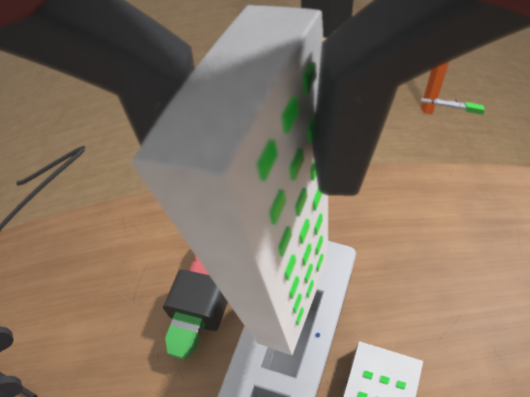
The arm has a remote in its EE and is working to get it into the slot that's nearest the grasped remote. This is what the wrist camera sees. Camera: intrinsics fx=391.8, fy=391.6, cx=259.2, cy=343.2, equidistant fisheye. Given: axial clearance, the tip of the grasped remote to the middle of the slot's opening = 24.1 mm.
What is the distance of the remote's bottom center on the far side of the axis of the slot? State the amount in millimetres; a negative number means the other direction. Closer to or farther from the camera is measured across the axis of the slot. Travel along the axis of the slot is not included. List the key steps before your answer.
Bottom at (293, 300), slot at (292, 327)
Gap along the axis ≈ 24.1 mm
Pushed straight in, it lands at (292, 326)
Its miss has a component of 1.7 px farther from the camera
Scale that way ≈ 2.26 px/mm
Offset = 1.7 / 2.26 = 0.8 mm
So: +0.8
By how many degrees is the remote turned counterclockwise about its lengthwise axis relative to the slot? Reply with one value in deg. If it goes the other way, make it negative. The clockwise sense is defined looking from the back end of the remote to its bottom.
-3
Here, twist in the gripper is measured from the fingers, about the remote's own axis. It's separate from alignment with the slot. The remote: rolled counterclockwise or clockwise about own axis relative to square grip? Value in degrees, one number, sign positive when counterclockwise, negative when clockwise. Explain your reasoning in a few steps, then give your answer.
Across its bottom, its midline runs from (276, 295) to (310, 306)
Square in the fingers, that would run from (275, 301) to (311, 299)
So it's rolled about 22° clockwise
So: -22
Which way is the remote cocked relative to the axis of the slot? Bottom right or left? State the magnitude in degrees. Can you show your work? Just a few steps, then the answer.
Bottom at (293, 300)
50 mm back along its center line: (277, 230)
If it were straight, that would be at (296, 210)
The difference has a component of 17.8 px left
At about 4.21 px/mm, that's 17.8 / 4.21 = 4.2 mm
Its back end leans asin(4.2 / 50) = 5° that way, so its bottom points right
So: right, 5°
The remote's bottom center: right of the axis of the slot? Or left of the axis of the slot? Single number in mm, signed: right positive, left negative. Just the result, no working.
-0.2
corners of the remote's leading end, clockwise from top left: (294, 250), (327, 259), (292, 355), (257, 343)
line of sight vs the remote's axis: 20°
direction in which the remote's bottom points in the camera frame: [0.15, 0.23, 0.96]
